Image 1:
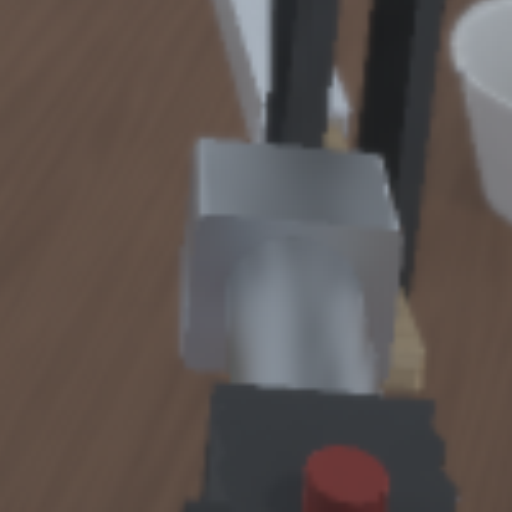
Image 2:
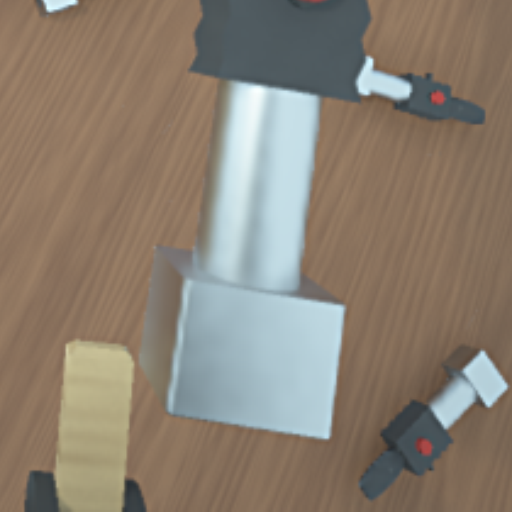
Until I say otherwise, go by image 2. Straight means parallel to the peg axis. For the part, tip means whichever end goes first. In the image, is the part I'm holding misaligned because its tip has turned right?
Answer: No
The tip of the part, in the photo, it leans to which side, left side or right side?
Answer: left
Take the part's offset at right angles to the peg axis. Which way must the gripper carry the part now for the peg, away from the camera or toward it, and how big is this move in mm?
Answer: Away from the camera, 11.0 mm.
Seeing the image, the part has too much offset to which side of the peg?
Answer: The right
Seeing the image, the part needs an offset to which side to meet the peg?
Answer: The left
